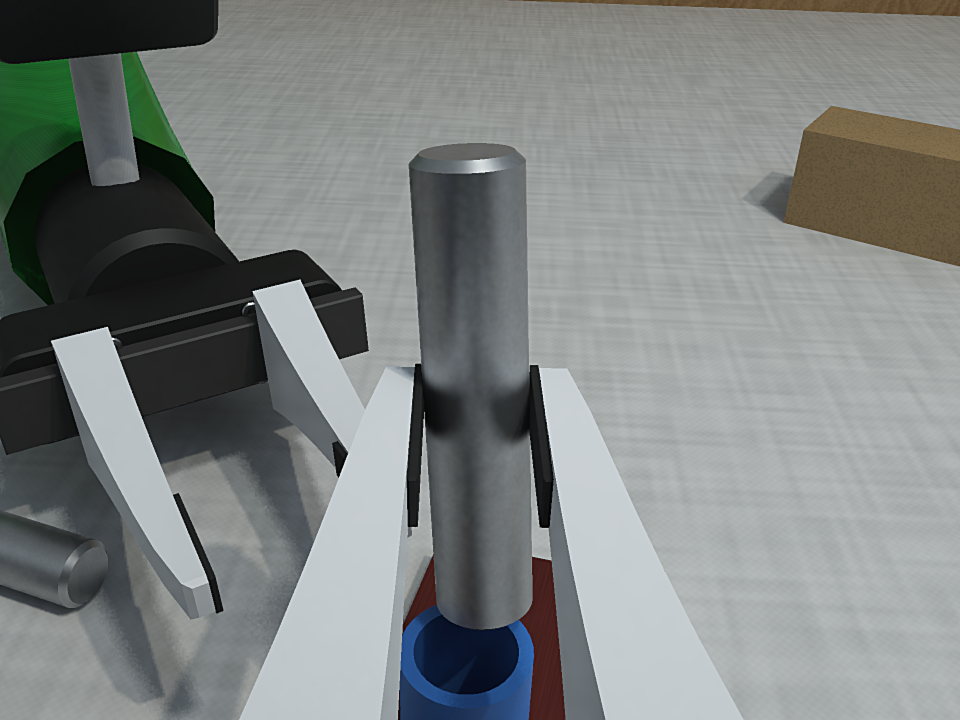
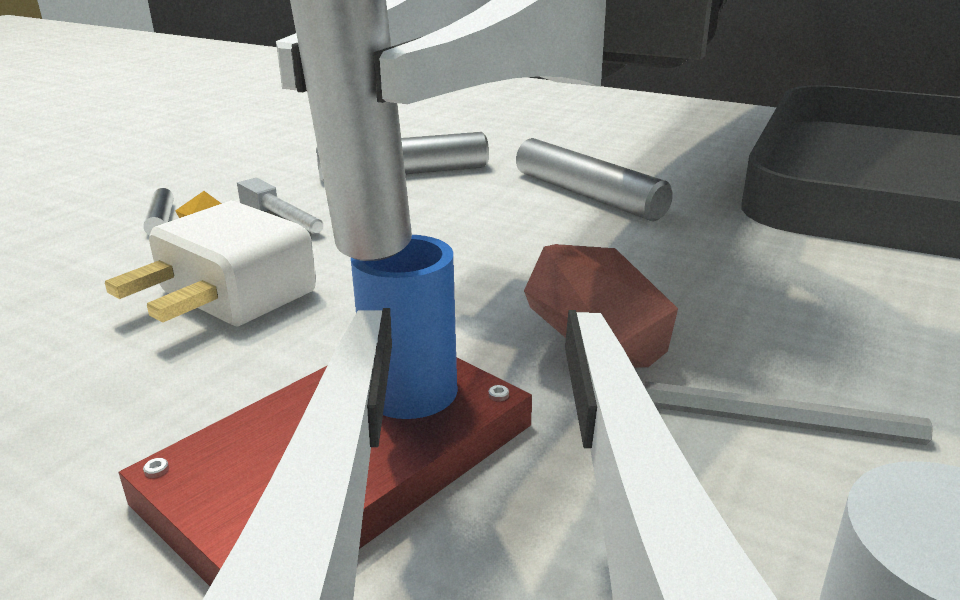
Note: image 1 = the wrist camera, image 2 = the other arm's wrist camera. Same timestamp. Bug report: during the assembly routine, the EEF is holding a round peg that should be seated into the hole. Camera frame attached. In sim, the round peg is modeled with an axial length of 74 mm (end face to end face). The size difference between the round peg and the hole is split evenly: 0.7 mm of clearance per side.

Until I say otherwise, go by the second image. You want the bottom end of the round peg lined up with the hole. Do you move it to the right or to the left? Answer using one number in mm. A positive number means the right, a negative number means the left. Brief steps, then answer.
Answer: Tip at (374, 242), hole at (402, 254)
Gap along the axis ≈ 4.5 mm
Pushed straight in, it lands at (375, 262)
Its miss has a component of 26.8 px to the left
Scale that way ≈ 4.78 px/mm
Offset = 26.8 / 4.78 = 5.6 mm
So: 5.6
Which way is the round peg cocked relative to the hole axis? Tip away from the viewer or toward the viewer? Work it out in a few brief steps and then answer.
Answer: If it were straight, the round peg would be seen about 66° from end-on
It's seen about 56° from end-on
Its tail end leans 66 - 56 = 10° toward the viewer, so its tip points away from the viewer
So: Away
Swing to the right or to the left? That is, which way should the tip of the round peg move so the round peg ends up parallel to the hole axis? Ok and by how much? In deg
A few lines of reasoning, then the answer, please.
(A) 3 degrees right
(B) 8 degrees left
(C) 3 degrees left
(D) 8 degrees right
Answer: Tip at (374, 242)
30 mm back along its center line: (354, 106)
If it were straight, that would be at (362, 96)
The difference has a component of 8.3 px to the left
At about 5.47 px/mm, that's 8.3 / 5.47 = 1.5 mm
Its tail end leans asin(1.5 / 30) = 3° that way, so its tip points to the right
So: C
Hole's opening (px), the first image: (466, 650)
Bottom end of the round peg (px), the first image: (484, 604)
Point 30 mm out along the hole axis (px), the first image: (469, 509)
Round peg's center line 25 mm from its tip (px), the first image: (479, 471)
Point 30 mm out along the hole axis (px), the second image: (393, 114)
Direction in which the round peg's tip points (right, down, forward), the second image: [0.04, 0.78, 0.63]
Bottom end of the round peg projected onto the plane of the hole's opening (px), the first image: (483, 623)
